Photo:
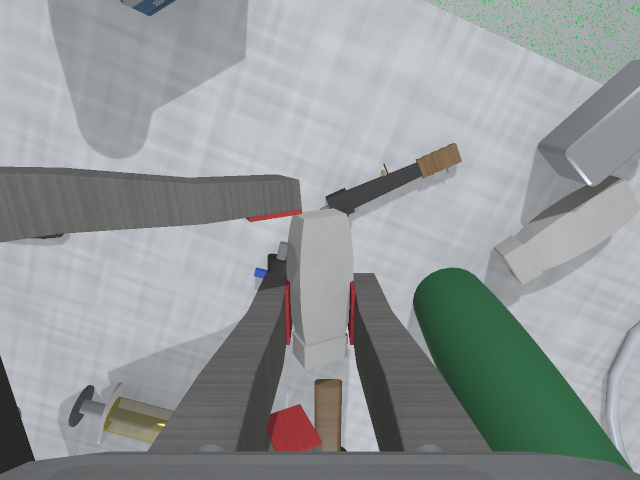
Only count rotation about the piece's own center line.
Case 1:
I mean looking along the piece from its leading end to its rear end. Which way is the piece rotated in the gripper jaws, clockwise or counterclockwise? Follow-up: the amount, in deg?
Clockwise, 26 degrees

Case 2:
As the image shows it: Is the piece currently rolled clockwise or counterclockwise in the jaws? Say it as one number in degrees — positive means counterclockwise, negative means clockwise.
26

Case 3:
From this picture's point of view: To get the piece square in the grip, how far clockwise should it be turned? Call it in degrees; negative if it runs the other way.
26
